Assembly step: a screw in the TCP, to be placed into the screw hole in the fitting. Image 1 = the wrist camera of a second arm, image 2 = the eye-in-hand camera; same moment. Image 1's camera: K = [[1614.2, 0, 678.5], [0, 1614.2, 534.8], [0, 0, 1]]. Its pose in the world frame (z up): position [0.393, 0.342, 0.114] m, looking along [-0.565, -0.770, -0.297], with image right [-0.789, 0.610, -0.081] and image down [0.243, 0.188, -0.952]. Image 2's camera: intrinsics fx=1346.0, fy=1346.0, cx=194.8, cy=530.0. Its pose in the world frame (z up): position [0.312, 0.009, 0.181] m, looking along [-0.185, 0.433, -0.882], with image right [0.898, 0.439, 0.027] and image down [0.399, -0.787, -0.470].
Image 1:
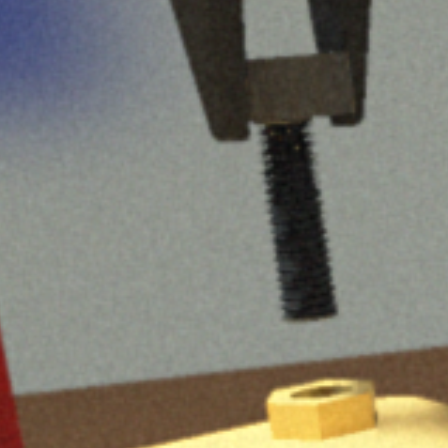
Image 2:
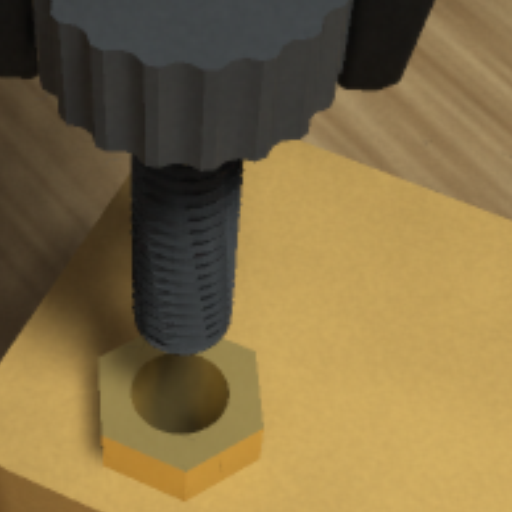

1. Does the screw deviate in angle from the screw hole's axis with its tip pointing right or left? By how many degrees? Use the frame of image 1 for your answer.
0°
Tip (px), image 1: (310, 317)
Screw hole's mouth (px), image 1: (320, 392)
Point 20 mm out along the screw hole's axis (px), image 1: (303, 277)
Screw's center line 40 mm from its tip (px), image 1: (276, 75)
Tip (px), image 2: (182, 317)
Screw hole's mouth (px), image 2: (180, 392)
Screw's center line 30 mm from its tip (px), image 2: (188, 88)
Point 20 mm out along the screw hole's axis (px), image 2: (183, 275)
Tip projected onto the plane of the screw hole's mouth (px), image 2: (180, 390)
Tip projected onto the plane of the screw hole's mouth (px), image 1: (321, 392)
